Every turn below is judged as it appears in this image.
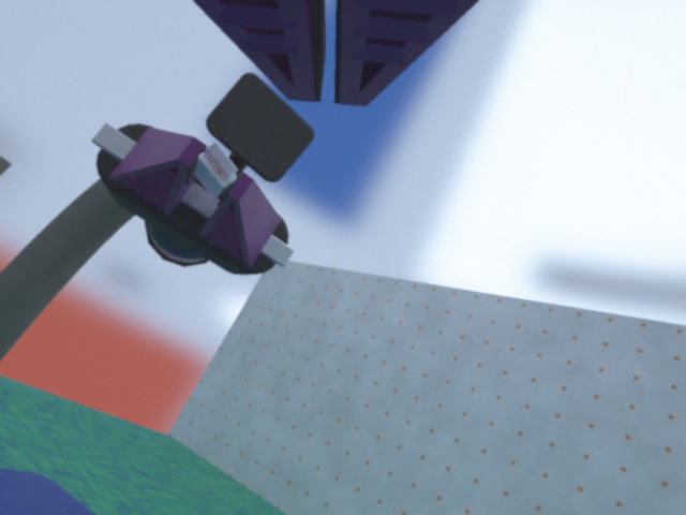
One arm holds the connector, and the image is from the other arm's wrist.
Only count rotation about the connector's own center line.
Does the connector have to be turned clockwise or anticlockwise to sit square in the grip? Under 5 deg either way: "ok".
Anticlockwise
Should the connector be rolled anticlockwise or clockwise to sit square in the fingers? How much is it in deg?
18 deg anticlockwise
